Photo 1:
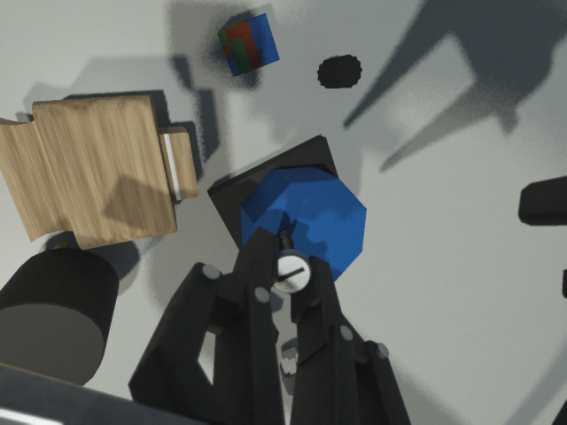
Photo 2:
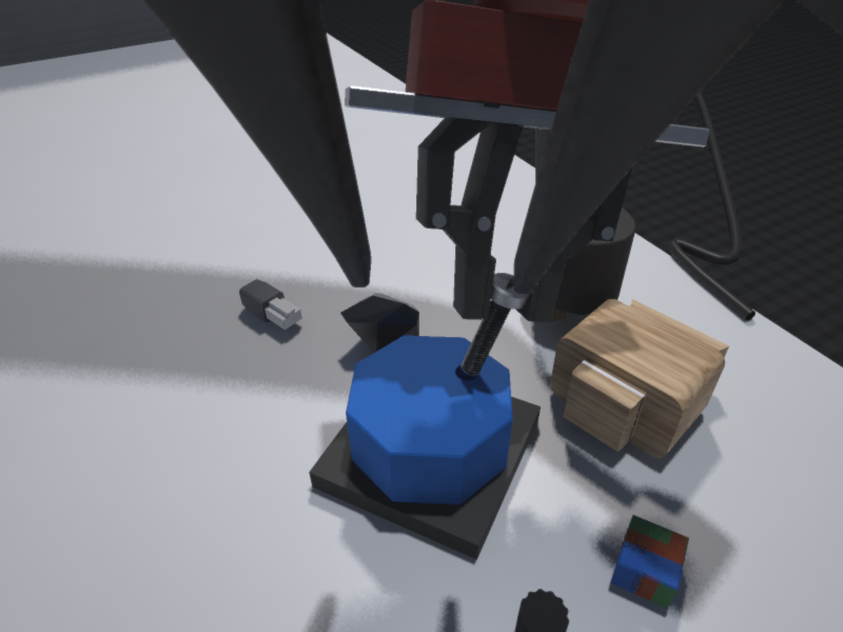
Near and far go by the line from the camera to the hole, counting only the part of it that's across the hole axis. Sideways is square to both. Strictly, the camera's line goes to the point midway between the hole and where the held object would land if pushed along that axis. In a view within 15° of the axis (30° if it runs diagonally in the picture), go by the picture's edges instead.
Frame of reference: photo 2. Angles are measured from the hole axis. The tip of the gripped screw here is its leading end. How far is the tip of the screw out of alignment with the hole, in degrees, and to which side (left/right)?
18 degrees, left
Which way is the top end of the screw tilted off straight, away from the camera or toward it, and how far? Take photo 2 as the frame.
Away from the camera, 7 degrees
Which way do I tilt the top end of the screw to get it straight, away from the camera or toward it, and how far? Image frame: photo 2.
Toward the camera, 7 degrees
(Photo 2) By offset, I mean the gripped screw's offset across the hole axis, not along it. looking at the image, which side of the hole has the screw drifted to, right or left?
right
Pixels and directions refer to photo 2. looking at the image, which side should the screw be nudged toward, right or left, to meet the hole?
left
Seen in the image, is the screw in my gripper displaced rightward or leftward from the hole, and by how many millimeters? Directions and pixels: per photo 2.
Rightward, 1 mm
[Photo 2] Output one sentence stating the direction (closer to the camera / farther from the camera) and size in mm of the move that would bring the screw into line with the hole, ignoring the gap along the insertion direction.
Move it 1 mm farther from the camera.
